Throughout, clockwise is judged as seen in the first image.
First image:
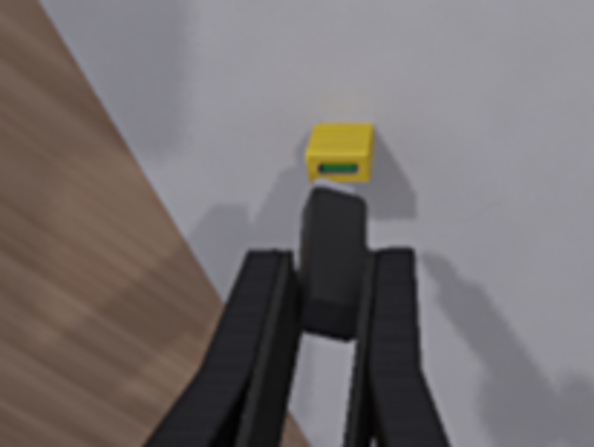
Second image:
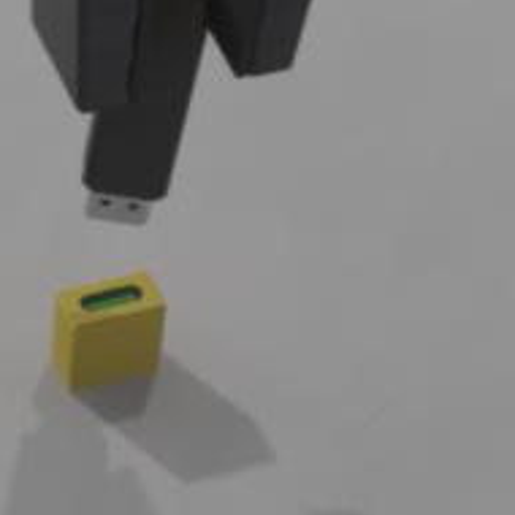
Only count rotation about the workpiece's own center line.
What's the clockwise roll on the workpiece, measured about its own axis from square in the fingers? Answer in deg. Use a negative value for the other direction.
24

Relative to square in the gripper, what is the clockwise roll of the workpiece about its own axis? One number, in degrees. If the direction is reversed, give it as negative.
24
